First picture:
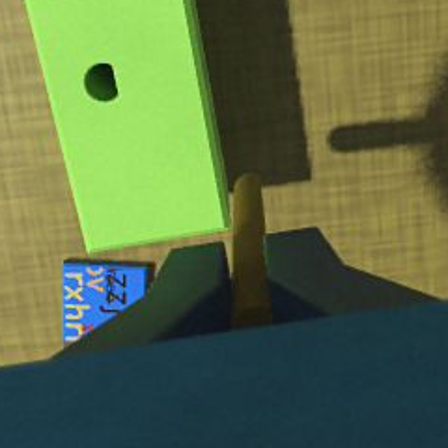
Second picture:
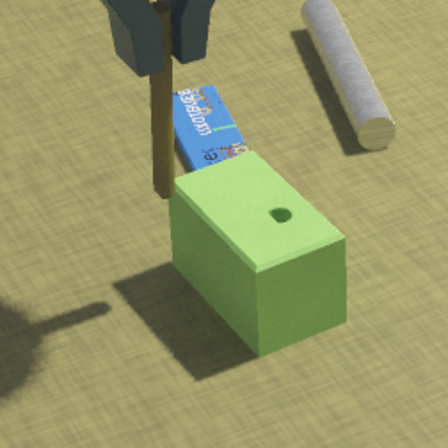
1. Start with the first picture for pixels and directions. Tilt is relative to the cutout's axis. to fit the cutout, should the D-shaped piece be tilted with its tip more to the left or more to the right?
left

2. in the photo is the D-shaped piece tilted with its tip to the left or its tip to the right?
right

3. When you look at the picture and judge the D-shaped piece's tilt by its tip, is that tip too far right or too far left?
The tip is too far right.

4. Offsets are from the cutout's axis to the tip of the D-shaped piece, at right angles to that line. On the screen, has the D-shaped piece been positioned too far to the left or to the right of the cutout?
It has been positioned too far to the right.

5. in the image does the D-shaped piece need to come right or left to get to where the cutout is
left

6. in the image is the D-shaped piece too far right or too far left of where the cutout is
too far right

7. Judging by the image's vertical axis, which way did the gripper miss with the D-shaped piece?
Down
